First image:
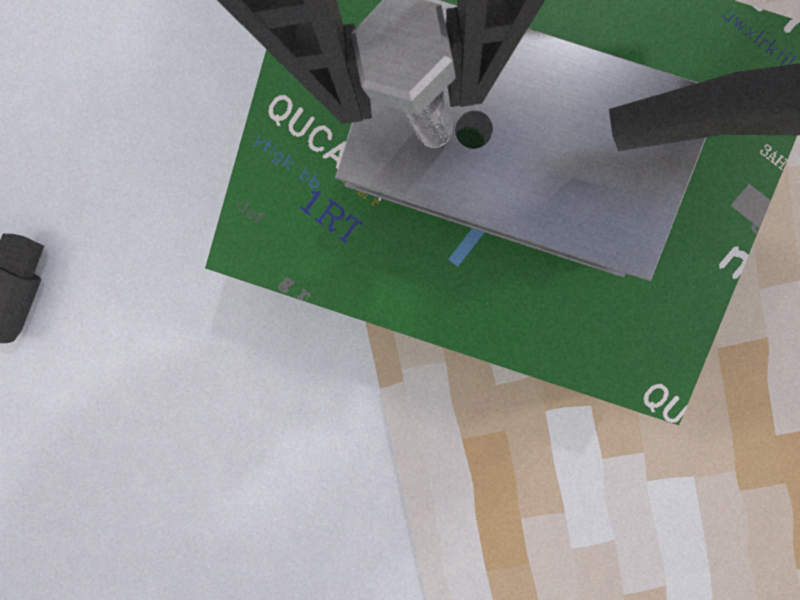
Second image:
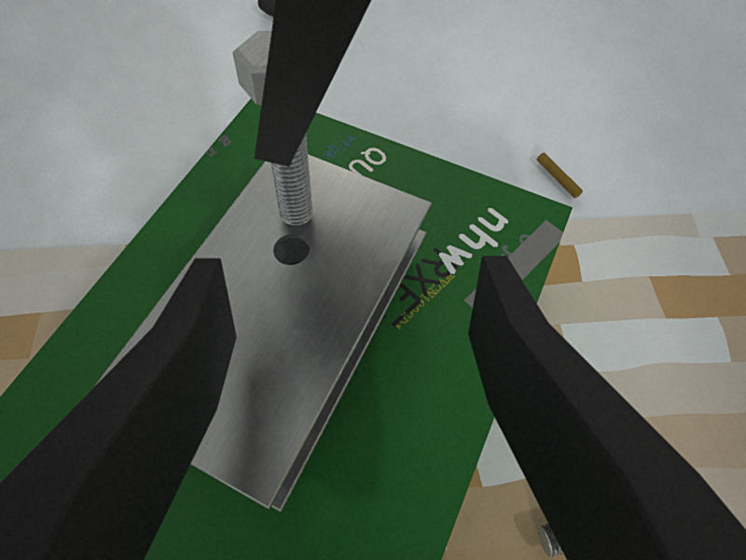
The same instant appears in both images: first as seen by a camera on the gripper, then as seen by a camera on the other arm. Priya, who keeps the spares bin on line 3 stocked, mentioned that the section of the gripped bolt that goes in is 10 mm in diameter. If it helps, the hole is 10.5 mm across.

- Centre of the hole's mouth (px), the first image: [474, 129]
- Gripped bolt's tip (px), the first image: [435, 130]
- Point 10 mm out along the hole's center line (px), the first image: [478, 119]
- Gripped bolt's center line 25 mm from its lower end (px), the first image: [422, 98]
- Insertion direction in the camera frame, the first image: [0.05, -0.09, 0.99]
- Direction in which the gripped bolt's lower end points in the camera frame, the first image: [0.19, -0.07, 0.98]
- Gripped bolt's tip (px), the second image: [296, 213]
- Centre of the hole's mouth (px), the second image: [291, 249]
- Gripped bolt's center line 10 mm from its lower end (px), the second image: [293, 189]
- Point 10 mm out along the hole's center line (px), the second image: [286, 230]
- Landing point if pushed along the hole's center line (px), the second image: [297, 217]
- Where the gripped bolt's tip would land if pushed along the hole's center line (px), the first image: [434, 132]
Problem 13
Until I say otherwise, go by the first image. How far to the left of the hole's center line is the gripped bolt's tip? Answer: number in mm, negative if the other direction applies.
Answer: +11
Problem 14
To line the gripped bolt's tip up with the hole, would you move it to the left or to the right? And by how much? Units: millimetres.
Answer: Right, 11 mm
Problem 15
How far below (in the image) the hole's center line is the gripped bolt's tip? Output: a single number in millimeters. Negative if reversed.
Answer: +1
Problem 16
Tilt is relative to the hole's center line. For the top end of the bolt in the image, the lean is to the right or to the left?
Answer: left
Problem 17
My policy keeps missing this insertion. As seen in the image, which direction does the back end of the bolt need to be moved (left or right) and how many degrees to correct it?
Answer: Right, 8 degrees
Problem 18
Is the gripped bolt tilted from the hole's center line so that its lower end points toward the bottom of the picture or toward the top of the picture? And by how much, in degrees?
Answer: Down, 1°
